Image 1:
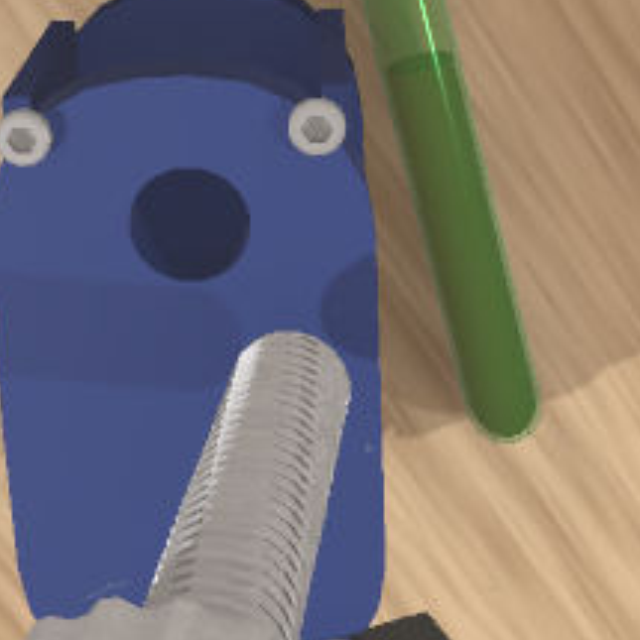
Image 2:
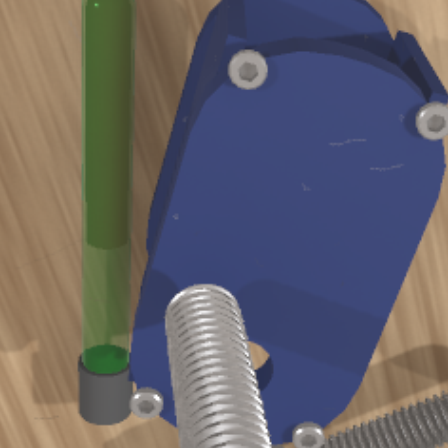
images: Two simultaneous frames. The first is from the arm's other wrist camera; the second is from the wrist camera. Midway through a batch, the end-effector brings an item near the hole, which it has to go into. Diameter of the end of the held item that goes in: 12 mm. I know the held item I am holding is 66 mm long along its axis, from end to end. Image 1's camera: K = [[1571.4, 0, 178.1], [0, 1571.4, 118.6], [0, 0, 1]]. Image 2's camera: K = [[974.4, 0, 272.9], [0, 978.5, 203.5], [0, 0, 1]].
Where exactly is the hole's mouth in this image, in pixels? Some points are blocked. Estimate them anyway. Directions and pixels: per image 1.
(189, 225)
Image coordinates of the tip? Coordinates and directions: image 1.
(291, 383)
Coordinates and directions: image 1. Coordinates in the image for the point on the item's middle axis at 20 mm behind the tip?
(260, 487)
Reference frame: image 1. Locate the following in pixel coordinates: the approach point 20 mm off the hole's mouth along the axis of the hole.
(173, 306)
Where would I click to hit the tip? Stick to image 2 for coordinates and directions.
(202, 313)
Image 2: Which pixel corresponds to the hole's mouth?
(237, 370)
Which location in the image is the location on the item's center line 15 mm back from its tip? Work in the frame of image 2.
(213, 374)
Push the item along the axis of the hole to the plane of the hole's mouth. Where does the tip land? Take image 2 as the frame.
(203, 288)
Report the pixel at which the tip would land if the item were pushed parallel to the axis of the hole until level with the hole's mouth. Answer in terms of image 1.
(292, 349)
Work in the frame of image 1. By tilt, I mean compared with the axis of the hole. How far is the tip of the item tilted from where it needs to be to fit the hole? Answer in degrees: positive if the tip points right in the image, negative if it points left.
+7°
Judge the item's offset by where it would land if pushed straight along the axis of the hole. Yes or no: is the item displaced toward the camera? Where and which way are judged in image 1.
No
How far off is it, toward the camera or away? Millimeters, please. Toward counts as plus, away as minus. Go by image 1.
-12.6 mm
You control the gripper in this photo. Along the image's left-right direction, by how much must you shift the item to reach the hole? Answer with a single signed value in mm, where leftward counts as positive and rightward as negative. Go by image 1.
+11.7 mm
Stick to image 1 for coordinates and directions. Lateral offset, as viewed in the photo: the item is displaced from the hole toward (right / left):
Right
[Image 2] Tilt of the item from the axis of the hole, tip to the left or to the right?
left
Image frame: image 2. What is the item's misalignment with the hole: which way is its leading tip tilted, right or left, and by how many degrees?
Left, 7 degrees
